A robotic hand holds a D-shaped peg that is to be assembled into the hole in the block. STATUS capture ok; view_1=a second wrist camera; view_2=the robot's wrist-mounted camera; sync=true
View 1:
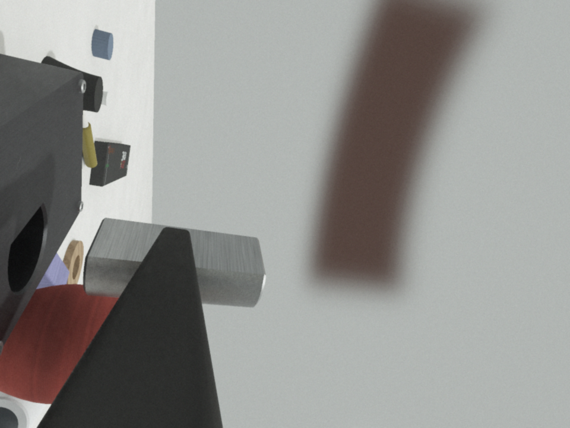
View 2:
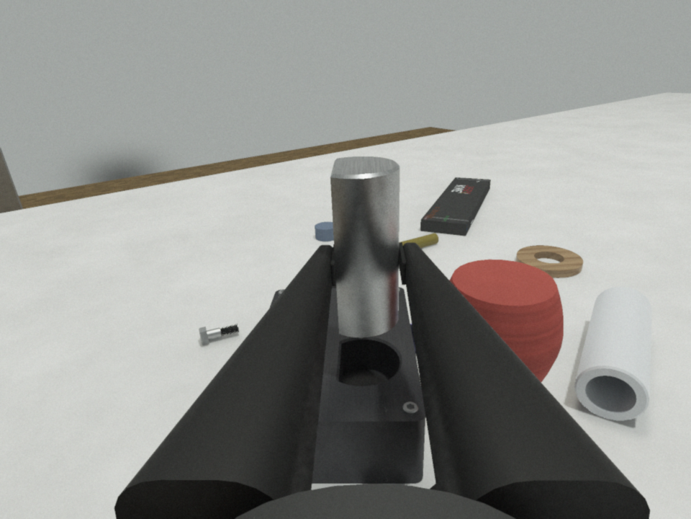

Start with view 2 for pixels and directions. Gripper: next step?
It's lined up and straight, so push it straight in.
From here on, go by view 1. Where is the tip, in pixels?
(93, 253)
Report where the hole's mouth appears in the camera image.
(29, 246)
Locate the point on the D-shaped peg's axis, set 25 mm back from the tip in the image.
(161, 261)
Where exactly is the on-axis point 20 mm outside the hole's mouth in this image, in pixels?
(90, 252)
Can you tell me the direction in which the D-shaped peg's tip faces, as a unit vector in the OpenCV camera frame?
[-0.95, -0.15, -0.29]
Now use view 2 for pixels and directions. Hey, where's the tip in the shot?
(361, 318)
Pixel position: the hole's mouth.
(362, 359)
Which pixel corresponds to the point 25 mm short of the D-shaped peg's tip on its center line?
(359, 264)
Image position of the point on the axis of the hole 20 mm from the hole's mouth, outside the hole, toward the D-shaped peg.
(361, 320)
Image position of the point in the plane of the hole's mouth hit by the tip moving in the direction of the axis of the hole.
(362, 359)
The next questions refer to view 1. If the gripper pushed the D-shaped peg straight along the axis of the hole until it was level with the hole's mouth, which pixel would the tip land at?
(29, 247)
